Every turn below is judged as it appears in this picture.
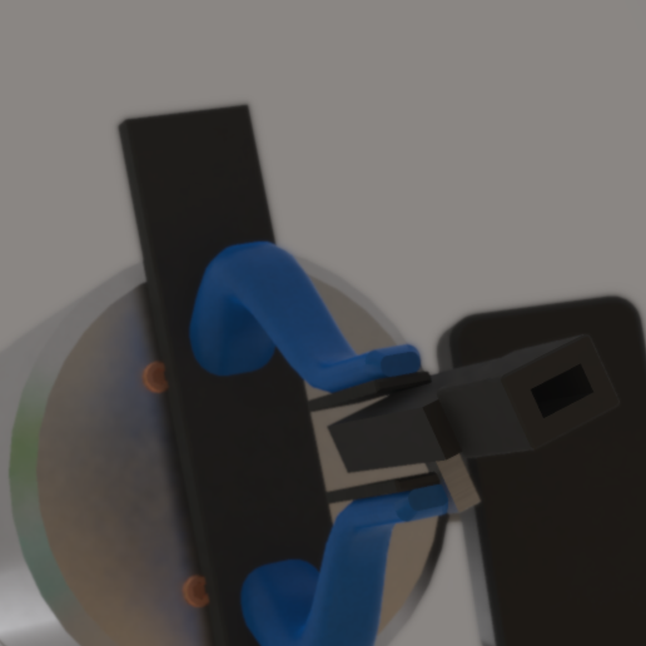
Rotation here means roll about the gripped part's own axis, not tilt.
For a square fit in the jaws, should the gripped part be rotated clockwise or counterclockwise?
clockwise
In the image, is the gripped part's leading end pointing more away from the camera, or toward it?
toward
